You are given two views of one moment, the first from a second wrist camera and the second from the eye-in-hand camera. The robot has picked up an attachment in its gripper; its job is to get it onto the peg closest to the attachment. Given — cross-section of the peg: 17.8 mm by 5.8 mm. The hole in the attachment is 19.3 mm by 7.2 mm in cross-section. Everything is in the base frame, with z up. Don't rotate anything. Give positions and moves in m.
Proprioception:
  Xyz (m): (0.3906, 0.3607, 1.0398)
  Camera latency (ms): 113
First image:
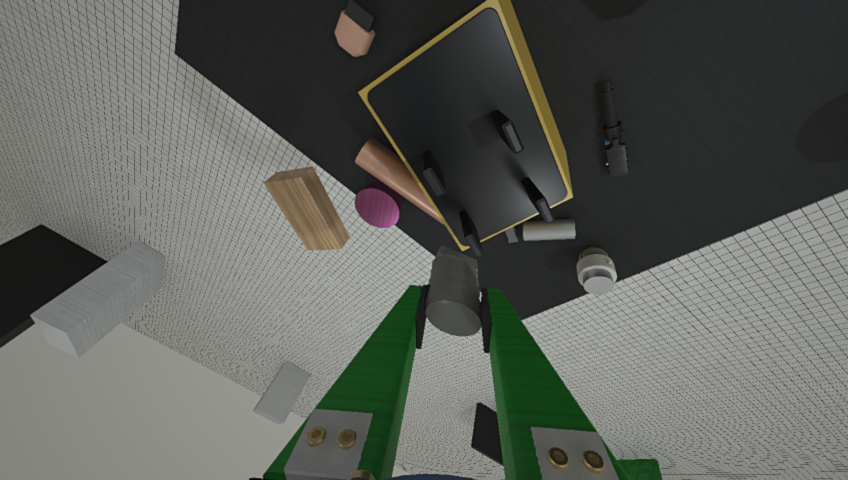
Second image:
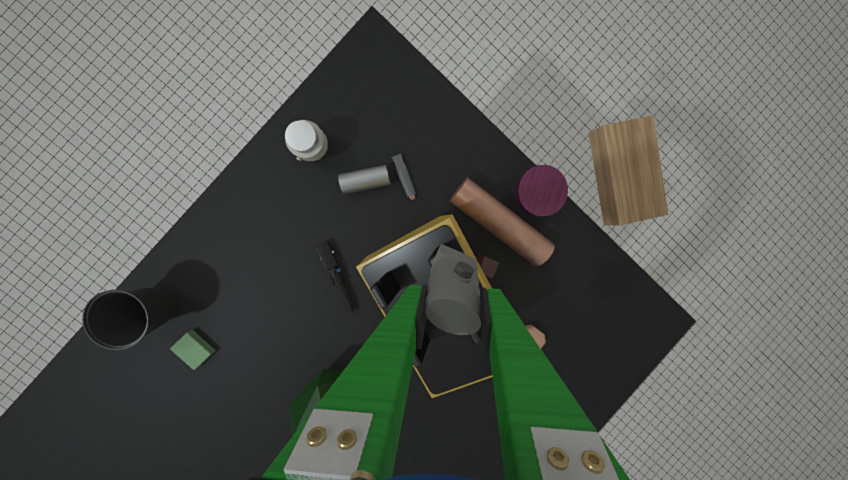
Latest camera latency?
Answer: 113 ms

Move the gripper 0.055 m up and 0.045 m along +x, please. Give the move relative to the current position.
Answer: (0.0450, 0.0000, 0.0550)
